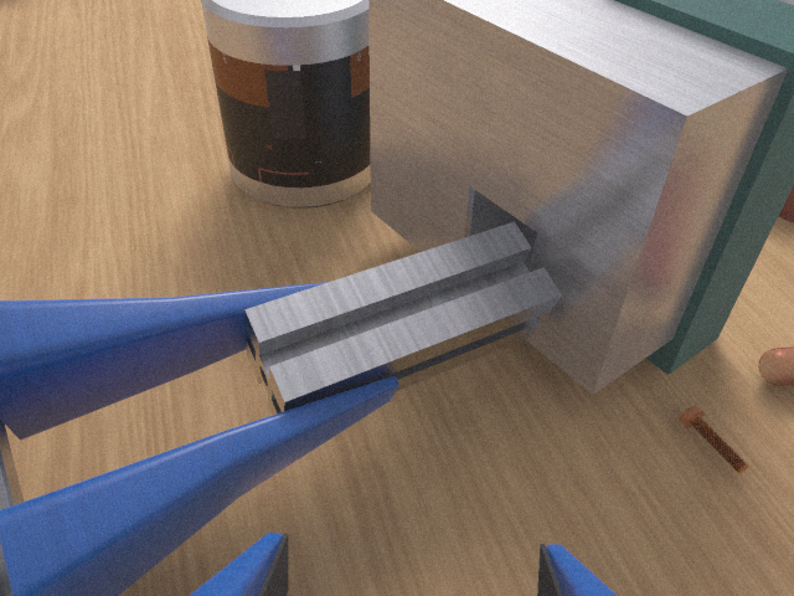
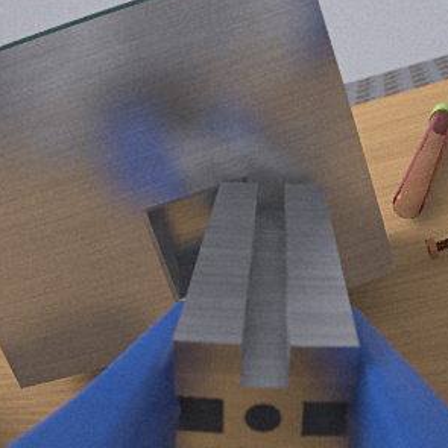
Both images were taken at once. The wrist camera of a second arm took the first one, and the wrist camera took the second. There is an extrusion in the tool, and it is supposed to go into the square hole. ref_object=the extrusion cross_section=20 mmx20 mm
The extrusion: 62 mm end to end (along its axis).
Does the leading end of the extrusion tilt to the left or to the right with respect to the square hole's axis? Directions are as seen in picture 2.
Right

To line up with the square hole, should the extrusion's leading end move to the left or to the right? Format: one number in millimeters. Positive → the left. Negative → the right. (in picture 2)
12

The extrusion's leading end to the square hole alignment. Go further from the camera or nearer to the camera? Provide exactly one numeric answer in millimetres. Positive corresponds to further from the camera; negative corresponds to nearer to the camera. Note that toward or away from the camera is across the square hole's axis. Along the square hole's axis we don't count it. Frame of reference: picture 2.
0

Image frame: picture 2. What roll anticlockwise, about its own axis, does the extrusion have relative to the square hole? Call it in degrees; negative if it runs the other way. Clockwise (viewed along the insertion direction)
-19

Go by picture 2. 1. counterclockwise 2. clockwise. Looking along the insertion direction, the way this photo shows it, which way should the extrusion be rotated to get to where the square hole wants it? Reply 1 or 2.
1
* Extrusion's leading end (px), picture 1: (522, 281)
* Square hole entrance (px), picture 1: (496, 246)
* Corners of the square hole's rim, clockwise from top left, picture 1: (471, 191), (533, 234), (520, 301), (464, 257)
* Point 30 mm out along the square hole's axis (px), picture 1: (396, 297)
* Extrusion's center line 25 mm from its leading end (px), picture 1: (427, 315)
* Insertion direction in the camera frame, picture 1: [0.80, -0.40, 0.45]
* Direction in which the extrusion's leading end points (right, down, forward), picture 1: [0.88, -0.31, 0.36]
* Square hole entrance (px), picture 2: (210, 243)
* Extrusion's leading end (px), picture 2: (270, 231)
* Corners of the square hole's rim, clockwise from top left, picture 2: (146, 213), (242, 181), (272, 270), (179, 301)
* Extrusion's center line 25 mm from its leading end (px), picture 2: (268, 283)
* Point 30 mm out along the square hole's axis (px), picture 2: (220, 303)
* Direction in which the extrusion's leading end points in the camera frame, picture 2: [0.04, -0.13, 0.99]
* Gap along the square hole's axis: 3 mm
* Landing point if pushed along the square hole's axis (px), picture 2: (267, 226)
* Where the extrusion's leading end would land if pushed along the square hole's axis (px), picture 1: (532, 275)
